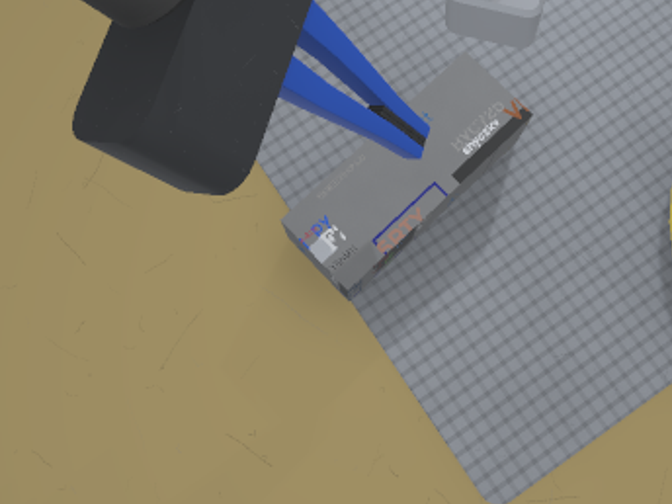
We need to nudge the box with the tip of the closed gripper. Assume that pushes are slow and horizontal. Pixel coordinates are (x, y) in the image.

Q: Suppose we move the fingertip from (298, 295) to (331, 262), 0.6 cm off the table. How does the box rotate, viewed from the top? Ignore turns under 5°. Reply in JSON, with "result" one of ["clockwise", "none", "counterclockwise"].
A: {"result": "none"}
